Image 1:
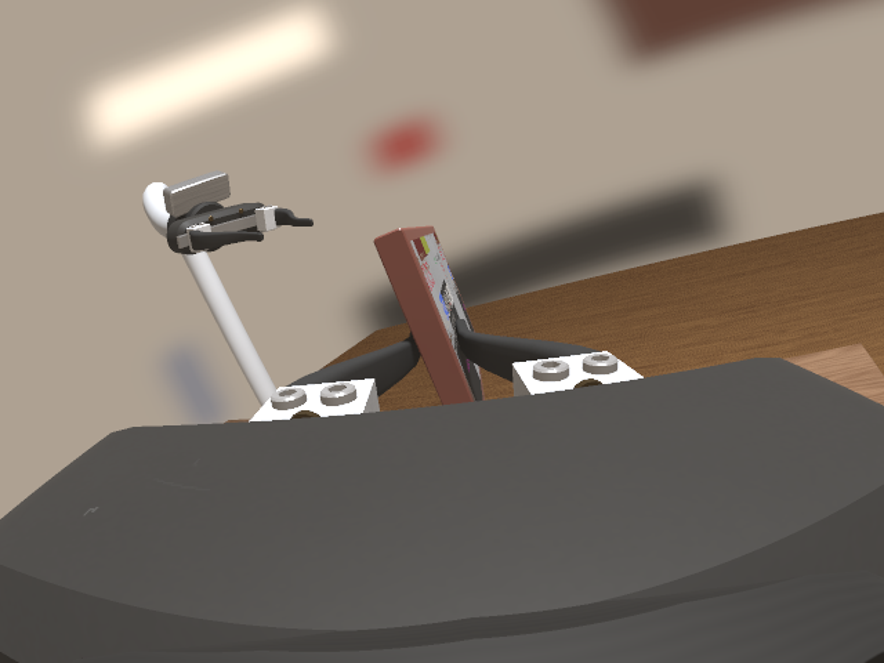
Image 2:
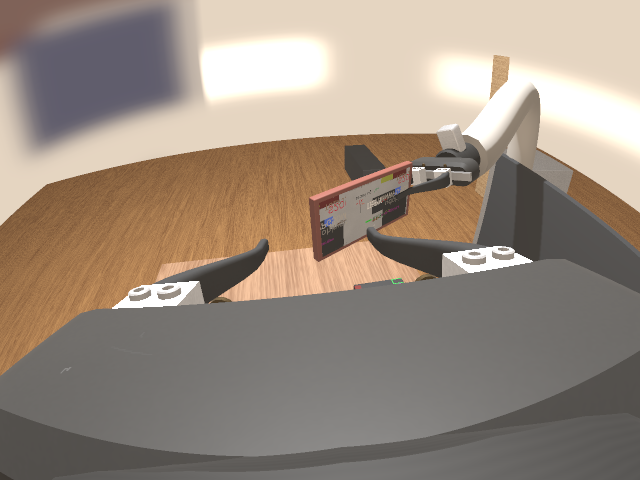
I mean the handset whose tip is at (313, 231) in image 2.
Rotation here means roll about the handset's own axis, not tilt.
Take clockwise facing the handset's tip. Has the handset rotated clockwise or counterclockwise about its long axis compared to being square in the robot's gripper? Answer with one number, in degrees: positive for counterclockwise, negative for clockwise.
-16
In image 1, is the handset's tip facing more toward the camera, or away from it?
away
